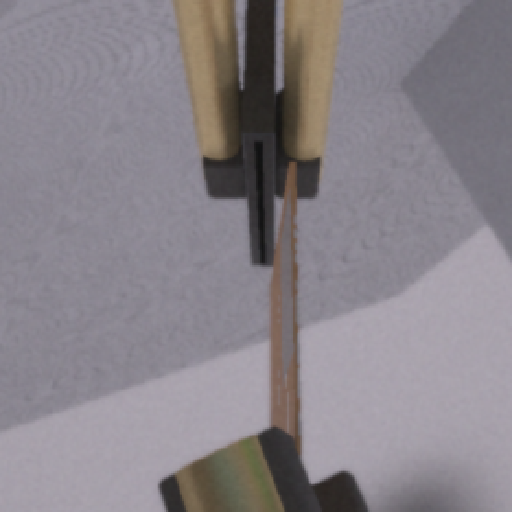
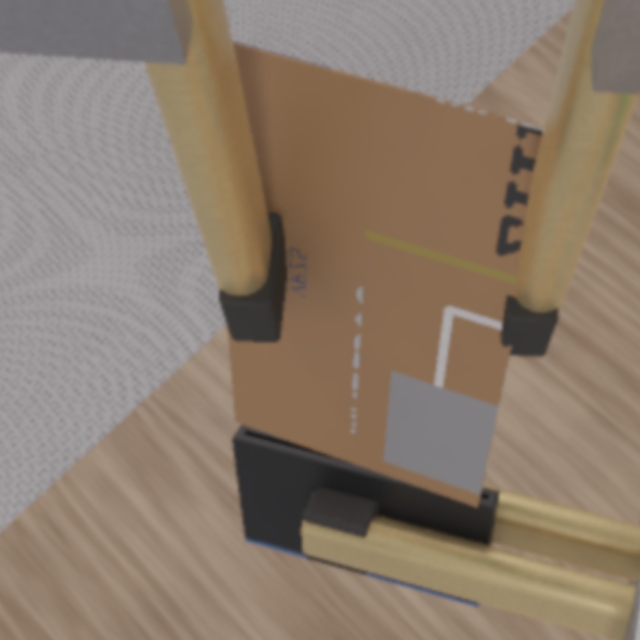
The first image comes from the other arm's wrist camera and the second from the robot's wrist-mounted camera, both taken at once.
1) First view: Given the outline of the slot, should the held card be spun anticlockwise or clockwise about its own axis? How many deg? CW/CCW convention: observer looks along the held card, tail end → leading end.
Anticlockwise, 4 deg
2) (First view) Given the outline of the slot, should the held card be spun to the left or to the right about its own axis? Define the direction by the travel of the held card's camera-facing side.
Left
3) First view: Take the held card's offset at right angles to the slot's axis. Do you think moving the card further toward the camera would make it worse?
No
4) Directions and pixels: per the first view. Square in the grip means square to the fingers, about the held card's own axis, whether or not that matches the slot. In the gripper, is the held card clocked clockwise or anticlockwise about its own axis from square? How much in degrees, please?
Clockwise, 19 deg
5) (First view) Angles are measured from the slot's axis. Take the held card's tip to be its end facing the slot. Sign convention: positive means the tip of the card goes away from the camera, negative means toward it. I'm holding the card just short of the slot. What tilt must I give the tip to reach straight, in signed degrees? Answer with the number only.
-2
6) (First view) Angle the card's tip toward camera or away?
toward
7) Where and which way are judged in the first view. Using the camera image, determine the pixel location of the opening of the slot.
x=261, y=212
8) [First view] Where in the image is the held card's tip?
x=280, y=234
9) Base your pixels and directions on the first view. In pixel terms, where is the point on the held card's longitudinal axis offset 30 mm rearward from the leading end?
x=282, y=397
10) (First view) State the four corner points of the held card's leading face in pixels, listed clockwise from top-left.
x=288, y=165, x=294, y=165, x=273, y=285, x=269, y=285
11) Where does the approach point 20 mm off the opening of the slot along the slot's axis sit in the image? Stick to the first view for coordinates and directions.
x=259, y=316
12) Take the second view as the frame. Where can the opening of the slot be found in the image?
x=364, y=464
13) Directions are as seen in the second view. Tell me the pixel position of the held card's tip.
x=354, y=462
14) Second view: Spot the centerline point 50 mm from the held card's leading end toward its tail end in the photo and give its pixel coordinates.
x=364, y=275
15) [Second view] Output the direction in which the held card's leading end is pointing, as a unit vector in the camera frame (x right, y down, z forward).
[-0.10, 0.70, 0.71]
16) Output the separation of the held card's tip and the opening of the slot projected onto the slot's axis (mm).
4.1 mm
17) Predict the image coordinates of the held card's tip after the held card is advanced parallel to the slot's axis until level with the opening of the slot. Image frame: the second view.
x=354, y=475
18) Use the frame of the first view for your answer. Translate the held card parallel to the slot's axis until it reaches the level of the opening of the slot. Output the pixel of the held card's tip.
x=280, y=214
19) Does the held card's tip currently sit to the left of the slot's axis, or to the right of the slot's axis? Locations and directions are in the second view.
Left
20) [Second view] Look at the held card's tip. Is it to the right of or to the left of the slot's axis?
Left
